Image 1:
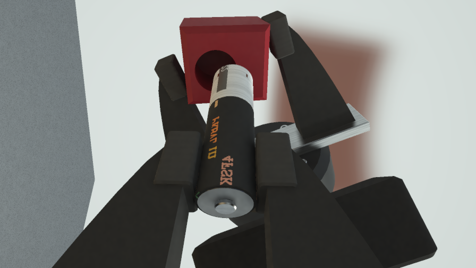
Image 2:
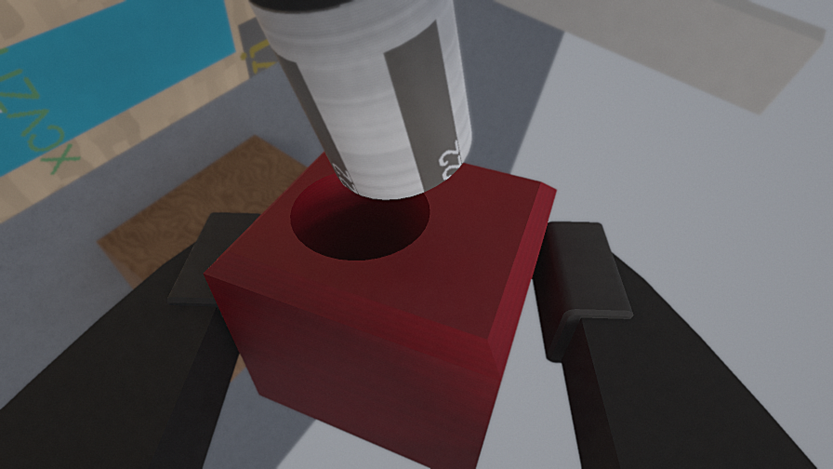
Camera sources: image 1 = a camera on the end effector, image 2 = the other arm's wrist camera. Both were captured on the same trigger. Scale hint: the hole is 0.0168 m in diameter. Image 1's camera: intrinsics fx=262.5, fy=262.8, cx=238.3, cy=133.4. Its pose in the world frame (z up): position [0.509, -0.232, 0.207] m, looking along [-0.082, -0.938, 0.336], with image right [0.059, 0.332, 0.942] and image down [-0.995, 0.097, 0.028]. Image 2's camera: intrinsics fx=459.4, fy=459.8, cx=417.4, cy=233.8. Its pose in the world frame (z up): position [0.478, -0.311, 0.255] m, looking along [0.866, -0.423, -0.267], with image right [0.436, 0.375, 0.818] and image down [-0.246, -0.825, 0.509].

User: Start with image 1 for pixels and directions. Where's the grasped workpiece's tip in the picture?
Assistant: [233, 81]
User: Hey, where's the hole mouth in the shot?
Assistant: [216, 71]
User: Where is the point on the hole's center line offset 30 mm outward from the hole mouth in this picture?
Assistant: [220, 101]
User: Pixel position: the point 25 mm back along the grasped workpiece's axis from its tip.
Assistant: [230, 128]
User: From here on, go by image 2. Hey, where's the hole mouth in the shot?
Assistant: [360, 209]
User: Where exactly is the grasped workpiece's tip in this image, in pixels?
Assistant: [401, 146]
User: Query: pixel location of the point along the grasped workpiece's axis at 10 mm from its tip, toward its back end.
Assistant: [374, 60]
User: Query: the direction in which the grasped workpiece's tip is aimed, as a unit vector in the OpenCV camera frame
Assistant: [0.20, 0.57, 0.80]
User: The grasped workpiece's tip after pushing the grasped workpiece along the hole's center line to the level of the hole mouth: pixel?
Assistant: [402, 225]
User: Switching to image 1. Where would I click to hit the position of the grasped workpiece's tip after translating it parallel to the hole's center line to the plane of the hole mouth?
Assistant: [230, 72]
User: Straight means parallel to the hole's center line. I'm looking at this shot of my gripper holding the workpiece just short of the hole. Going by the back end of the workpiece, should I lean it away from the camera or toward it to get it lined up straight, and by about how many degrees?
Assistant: Toward the camera, 13°
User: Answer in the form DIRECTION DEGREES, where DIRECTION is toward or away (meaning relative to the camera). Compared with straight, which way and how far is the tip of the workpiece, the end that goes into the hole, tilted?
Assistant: toward 13
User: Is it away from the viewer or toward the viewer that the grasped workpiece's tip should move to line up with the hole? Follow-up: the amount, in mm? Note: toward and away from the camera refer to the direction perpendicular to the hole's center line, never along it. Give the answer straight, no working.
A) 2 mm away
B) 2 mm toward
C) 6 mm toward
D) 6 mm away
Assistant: B
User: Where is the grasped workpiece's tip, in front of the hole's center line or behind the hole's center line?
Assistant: behind
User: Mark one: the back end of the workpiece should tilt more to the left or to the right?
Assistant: right
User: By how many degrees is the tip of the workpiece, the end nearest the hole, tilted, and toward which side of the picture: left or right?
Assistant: 10° to the right
